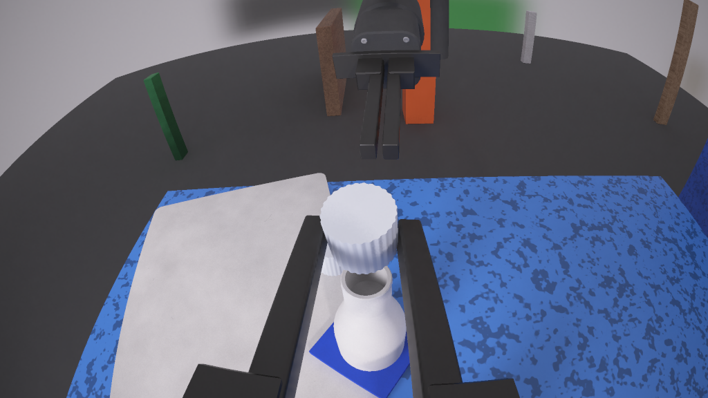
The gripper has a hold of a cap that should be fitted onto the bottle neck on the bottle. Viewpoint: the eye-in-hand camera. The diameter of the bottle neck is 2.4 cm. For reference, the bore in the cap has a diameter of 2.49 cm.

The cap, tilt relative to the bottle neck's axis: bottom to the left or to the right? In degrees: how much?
Right, 3.1°

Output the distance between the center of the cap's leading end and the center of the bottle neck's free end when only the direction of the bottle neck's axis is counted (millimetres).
19.0 mm

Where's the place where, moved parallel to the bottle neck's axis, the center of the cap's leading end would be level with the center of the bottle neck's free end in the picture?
(366, 270)

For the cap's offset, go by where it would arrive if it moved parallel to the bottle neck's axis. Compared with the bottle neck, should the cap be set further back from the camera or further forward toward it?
Further forward

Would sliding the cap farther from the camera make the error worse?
Yes

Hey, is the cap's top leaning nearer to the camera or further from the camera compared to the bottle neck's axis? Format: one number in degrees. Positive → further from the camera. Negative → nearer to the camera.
-8.2

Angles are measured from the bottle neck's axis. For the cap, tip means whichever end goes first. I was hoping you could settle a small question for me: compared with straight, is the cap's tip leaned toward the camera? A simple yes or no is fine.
No

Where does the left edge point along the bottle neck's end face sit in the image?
(341, 279)

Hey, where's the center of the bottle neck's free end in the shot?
(366, 277)

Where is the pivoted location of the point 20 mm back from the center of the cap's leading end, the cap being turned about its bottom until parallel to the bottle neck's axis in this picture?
(361, 210)

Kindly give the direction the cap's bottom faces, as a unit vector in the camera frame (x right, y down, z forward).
[0.13, 0.63, 0.76]

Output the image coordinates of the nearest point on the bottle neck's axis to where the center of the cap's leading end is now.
(364, 251)

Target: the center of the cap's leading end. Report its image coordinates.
(364, 244)

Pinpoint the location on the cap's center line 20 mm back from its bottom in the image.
(359, 215)
